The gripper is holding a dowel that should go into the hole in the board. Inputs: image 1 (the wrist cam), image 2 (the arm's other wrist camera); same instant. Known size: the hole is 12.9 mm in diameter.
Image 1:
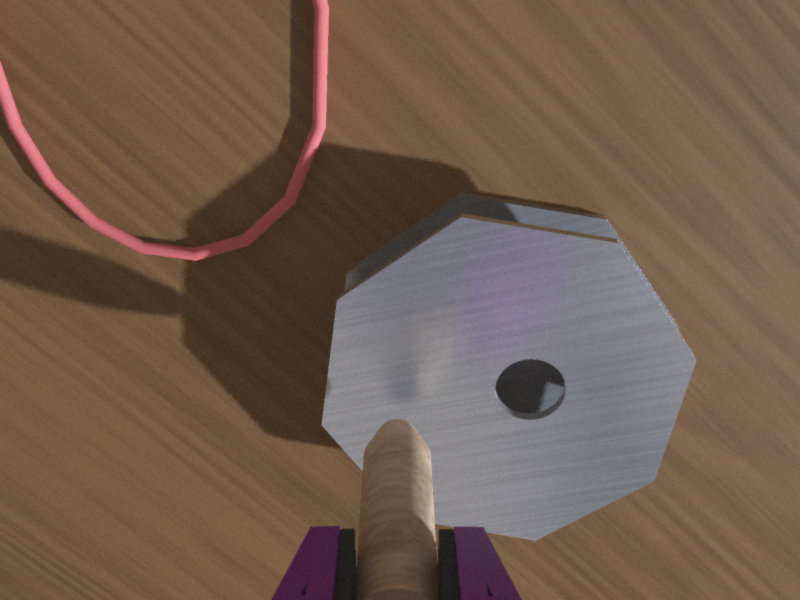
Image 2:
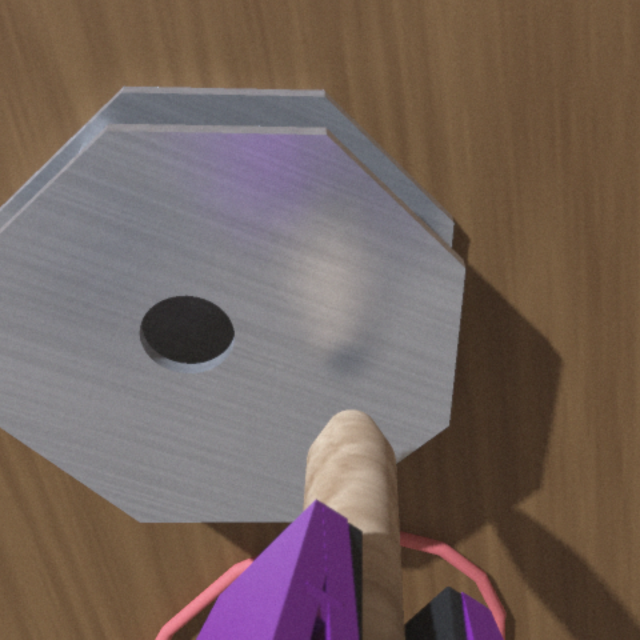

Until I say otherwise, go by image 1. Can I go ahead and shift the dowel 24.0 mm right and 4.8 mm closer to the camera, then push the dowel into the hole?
No. Swing the dowel's back end 4° left, pivoting on its tip. Then make that move, and slide it straight in.
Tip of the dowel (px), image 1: (397,434)
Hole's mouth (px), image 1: (530,390)
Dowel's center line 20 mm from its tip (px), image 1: (397,509)
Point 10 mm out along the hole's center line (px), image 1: (534,419)
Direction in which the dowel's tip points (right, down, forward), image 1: [0.00, -0.43, 0.90]
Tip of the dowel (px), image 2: (351,430)
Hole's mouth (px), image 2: (187,335)
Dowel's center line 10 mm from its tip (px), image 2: (351,477)
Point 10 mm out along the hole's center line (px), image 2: (179,380)
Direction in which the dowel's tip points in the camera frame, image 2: [0.00, -0.43, 0.90]
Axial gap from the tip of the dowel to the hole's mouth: 8.0 mm
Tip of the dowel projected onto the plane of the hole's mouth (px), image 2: (349,393)
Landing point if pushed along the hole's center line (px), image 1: (400,410)
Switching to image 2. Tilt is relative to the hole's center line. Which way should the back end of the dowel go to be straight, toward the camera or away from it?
Away from the camera, by 4°.
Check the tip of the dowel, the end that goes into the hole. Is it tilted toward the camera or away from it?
Away from it
